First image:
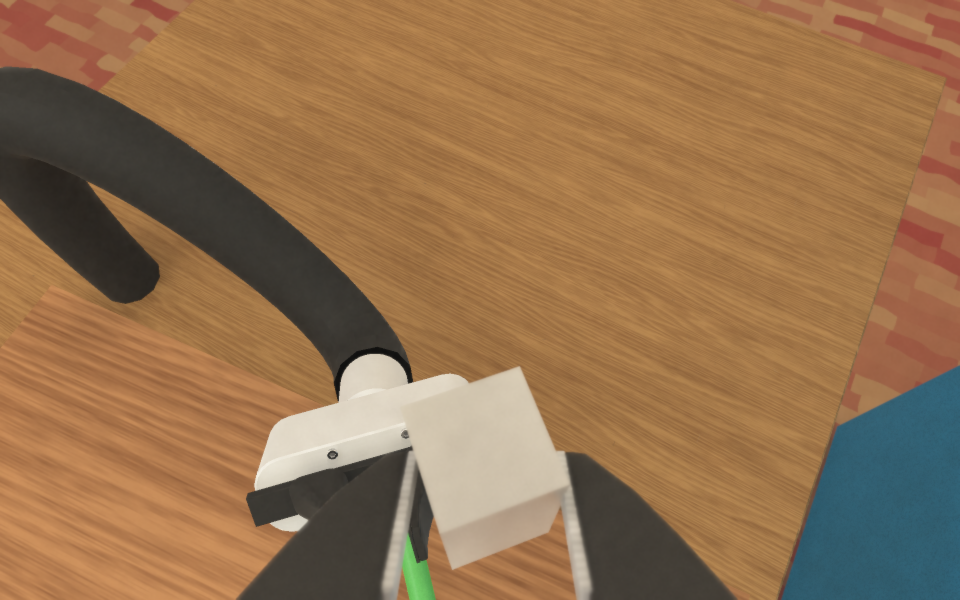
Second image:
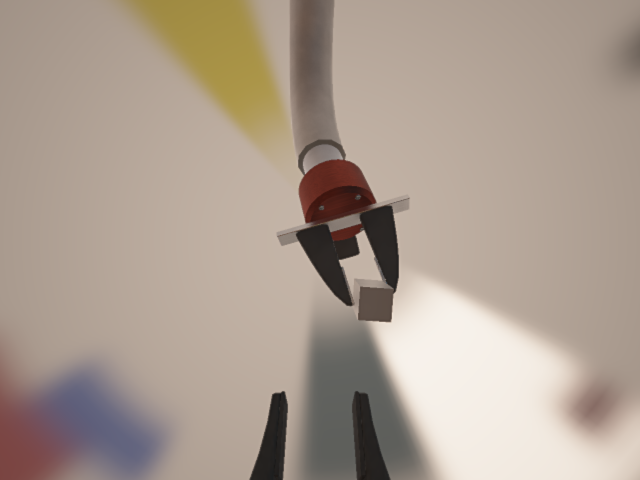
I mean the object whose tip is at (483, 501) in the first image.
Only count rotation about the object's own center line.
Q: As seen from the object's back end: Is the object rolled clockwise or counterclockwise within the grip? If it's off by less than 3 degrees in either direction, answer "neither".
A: counterclockwise
